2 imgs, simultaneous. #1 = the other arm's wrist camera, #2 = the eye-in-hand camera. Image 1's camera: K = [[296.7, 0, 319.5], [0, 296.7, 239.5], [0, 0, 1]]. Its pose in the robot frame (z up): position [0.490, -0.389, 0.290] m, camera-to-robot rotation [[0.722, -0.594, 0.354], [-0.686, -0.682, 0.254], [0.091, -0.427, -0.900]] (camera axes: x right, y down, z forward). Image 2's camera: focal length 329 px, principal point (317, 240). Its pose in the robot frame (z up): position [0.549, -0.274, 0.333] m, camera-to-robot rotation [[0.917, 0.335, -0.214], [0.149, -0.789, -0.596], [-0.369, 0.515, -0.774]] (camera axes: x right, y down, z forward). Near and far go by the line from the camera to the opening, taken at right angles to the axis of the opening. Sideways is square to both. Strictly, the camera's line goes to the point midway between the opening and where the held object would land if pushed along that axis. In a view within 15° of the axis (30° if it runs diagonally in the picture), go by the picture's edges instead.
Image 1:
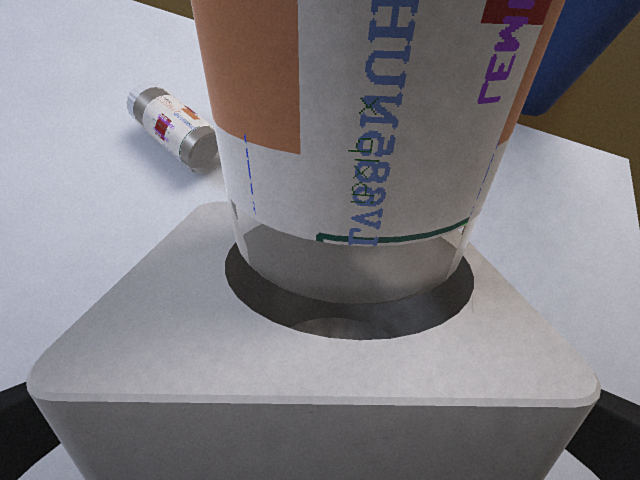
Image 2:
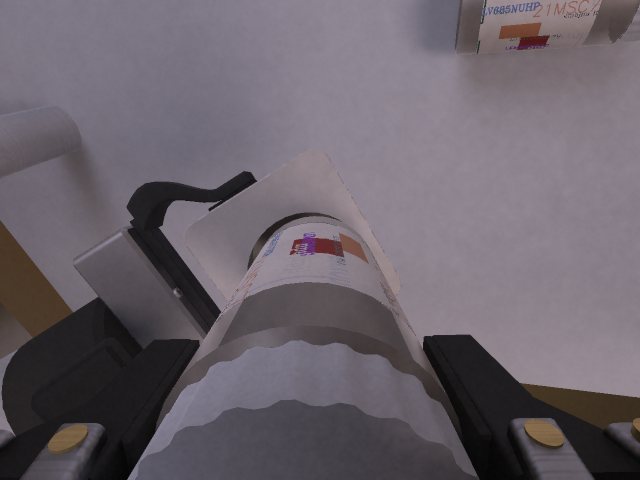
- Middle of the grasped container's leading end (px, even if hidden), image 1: (346, 227)
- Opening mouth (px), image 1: (346, 252)
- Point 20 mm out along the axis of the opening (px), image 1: (351, 170)
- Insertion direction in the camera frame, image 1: [-0.02, 0.89, 0.45]
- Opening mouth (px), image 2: (309, 273)
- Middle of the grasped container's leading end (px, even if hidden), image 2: (316, 272)
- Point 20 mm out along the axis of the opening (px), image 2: (314, 285)
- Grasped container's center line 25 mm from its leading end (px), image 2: (315, 295)
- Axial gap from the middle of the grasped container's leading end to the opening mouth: 5 mm
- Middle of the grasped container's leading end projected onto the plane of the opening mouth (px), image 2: (314, 270)
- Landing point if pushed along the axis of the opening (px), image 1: (345, 246)
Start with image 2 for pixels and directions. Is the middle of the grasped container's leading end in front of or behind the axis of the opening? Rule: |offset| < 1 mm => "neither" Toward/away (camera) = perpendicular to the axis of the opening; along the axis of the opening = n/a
neither
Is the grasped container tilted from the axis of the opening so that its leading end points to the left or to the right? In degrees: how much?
10 deg right
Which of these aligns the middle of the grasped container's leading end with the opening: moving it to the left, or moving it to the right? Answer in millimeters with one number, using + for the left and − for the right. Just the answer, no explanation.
3
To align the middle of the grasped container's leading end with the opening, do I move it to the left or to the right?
Left
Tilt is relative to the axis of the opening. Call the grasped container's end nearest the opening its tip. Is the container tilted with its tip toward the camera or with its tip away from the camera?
It's tilted 2° with its tip toward the camera.
